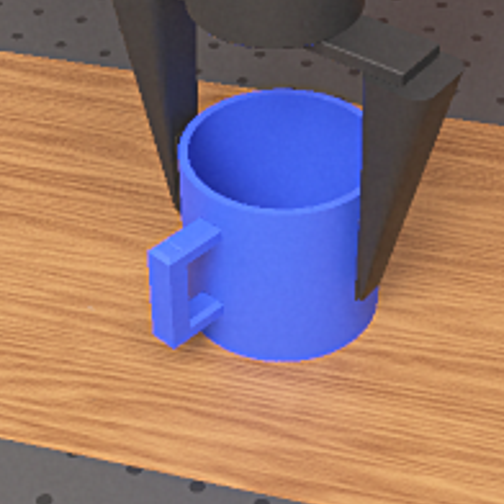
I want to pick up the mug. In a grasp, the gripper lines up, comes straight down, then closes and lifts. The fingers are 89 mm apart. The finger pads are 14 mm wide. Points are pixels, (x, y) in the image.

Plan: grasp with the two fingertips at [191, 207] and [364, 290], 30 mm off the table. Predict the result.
It's held firmly, and lifts cleanly.
